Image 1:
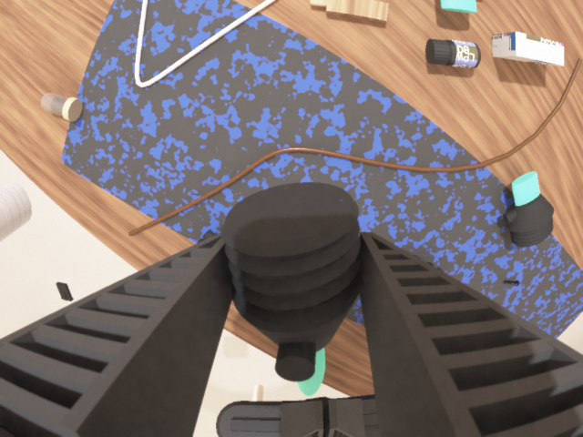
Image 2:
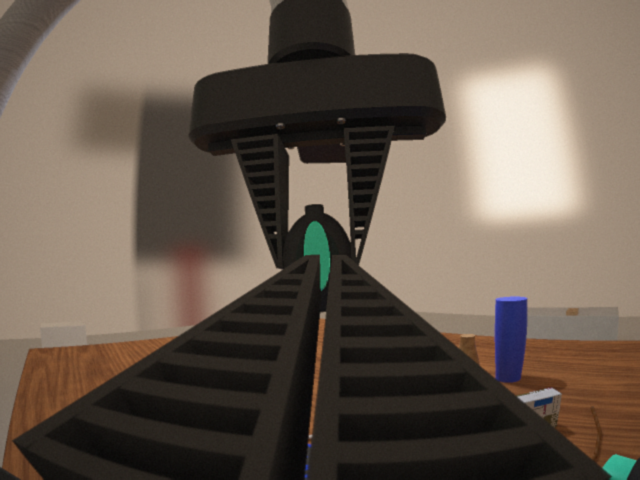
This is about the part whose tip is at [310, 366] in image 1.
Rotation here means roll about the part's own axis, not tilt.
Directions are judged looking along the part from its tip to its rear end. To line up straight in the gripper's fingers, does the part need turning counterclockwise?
no
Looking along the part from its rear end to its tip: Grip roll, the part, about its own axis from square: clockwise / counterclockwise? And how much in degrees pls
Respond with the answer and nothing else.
clockwise, 2°
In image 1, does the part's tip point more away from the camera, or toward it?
away
